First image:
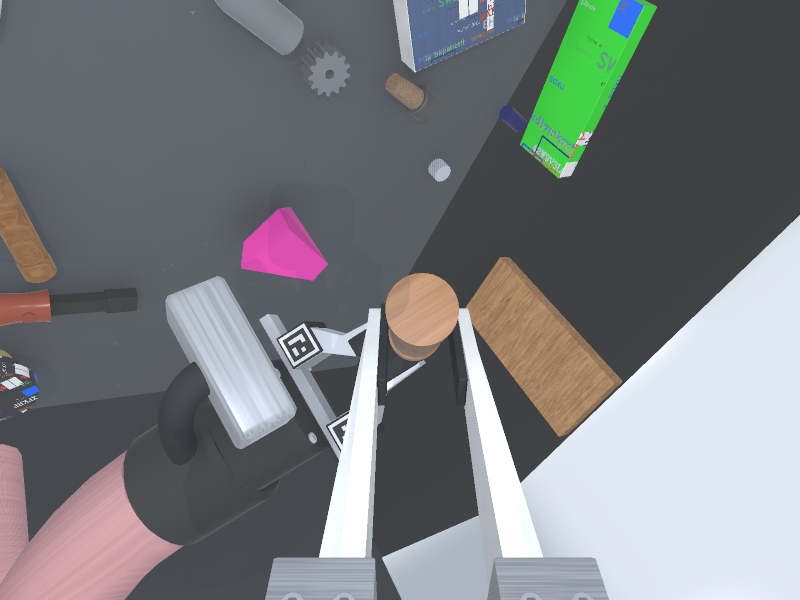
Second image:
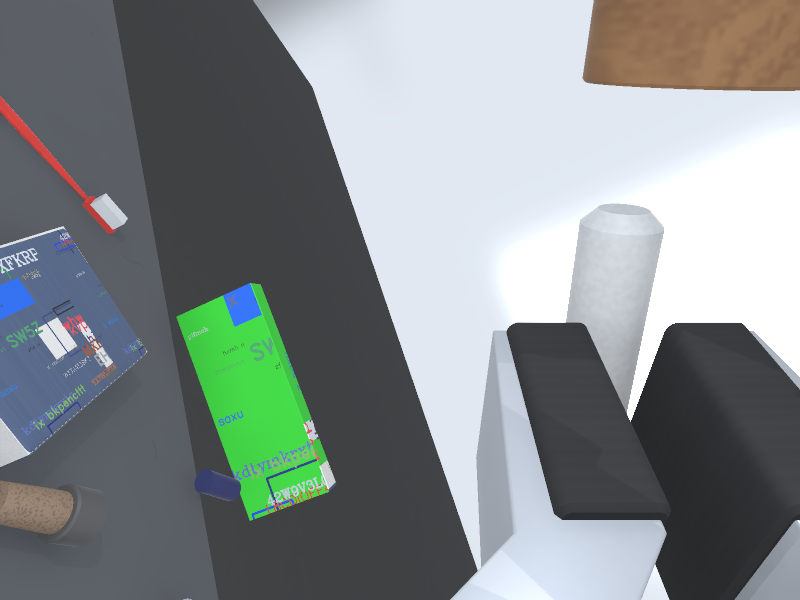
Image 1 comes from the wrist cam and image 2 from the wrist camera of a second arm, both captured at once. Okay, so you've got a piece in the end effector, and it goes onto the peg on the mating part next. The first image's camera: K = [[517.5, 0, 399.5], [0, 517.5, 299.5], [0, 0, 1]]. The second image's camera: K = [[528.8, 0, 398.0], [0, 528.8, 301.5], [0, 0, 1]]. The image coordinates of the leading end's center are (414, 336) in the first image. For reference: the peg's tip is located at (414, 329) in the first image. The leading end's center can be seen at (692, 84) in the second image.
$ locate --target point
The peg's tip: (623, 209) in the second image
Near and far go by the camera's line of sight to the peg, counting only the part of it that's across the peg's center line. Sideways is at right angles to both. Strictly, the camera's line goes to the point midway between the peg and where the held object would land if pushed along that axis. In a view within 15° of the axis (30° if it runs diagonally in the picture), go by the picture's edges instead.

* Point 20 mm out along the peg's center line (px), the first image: (416, 323)
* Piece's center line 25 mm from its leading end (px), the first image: (415, 330)
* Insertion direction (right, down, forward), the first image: [-0.02, 0.18, 0.98]
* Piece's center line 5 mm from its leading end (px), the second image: (706, 26)
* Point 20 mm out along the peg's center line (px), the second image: (658, 7)
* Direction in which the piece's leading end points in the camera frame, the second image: [-0.01, 0.91, 0.42]
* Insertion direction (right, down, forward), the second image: [0.00, 0.92, 0.40]
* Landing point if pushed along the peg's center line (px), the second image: (666, 215)
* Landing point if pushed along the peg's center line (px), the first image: (413, 339)

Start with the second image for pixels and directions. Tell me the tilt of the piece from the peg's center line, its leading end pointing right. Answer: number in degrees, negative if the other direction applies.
-1

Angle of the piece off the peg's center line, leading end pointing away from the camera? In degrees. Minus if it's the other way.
+1

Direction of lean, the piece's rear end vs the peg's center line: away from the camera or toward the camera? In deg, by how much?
1° toward

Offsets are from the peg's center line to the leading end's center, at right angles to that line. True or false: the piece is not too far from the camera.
True

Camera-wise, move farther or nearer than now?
Farther

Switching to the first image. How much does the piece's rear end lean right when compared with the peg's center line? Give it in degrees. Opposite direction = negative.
-1
